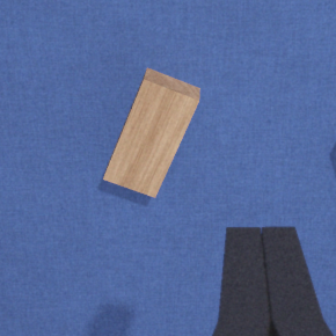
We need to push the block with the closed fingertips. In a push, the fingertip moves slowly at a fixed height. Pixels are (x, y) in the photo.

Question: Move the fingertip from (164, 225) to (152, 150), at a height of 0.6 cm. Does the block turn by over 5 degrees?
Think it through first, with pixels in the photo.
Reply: In the photo, it goes mostly up.
The center of mass is at (151, 134).
The push's line passes through the center of mass.
Pushing up, through the center of mass, slides it with almost no turn.
Answer: No
